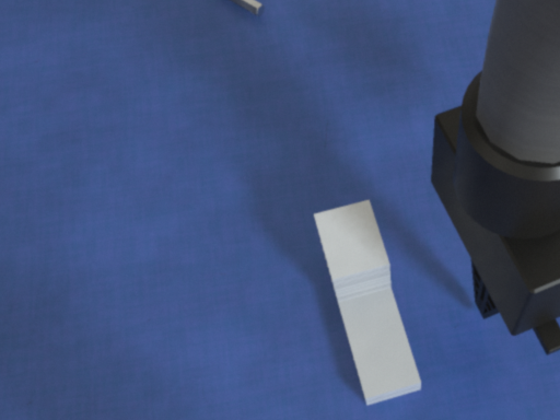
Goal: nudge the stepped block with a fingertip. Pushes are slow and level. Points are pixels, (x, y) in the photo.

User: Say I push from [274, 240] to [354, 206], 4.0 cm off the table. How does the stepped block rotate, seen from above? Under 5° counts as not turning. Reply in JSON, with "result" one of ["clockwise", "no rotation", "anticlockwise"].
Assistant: {"result": "clockwise"}
